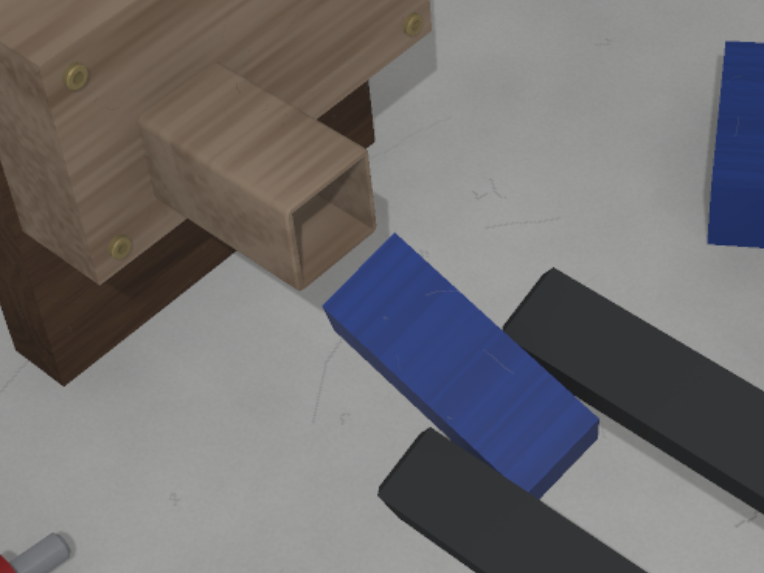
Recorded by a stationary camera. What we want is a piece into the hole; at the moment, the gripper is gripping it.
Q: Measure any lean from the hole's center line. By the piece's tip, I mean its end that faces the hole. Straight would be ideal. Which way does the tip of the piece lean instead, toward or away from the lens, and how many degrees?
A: Toward the lens, 16°
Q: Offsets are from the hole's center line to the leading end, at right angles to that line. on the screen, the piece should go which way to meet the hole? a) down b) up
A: b
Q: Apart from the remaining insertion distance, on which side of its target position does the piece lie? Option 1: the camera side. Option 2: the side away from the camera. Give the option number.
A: 1
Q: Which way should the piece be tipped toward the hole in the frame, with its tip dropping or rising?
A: dropping
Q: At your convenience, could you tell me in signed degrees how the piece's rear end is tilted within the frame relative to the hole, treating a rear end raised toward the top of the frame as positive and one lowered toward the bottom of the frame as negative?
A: -10°
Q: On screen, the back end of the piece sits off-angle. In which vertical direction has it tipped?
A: Down
